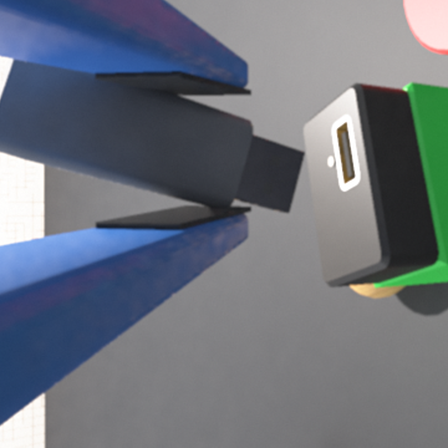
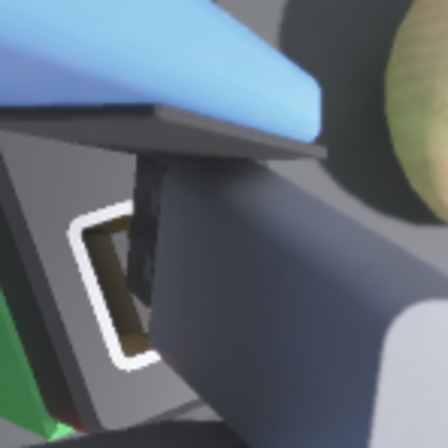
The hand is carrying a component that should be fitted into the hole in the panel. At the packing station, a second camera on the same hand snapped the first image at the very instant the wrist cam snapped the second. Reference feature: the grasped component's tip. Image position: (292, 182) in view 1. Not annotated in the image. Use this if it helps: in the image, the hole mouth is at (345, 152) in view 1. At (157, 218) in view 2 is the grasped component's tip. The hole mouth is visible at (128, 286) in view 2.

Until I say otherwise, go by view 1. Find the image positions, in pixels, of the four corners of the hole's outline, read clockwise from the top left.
(335, 128), (347, 119), (357, 178), (343, 186)

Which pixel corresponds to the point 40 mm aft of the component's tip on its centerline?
(72, 116)

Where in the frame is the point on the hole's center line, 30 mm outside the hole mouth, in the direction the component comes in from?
(203, 144)

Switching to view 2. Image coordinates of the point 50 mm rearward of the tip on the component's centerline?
(432, 434)

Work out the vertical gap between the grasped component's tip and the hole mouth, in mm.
12.9 mm

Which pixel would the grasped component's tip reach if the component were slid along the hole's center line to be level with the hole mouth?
(108, 216)

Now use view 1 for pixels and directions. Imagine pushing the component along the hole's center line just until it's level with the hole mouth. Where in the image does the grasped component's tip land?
(349, 183)

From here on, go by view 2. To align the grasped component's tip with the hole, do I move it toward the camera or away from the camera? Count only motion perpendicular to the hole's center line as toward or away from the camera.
Away

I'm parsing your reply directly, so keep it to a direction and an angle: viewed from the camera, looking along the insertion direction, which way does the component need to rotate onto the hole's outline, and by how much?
counterclockwise 20°

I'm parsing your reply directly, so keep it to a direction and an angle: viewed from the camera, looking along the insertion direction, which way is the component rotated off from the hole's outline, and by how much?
clockwise 20°

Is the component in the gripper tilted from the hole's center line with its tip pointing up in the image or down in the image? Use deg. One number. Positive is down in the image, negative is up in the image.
-14

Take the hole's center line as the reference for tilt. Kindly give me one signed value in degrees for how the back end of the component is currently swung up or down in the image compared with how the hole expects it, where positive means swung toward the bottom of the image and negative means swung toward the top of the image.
+14°

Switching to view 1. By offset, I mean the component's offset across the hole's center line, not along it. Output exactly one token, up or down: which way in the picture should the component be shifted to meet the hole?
up

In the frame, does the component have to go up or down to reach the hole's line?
It has to go up in the frame.
